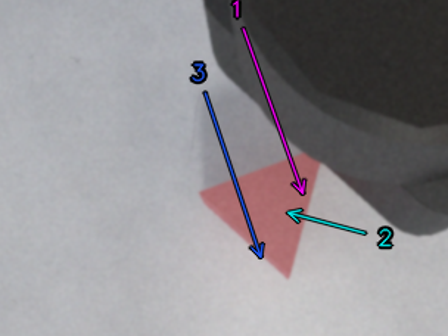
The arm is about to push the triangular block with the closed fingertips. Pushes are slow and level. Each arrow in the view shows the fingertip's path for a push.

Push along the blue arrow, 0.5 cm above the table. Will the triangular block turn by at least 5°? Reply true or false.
true

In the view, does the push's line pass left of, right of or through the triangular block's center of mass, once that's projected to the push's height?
Left of it

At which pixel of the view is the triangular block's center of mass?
(271, 209)

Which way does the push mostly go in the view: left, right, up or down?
down

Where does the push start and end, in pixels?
From (205, 92) to (260, 256)
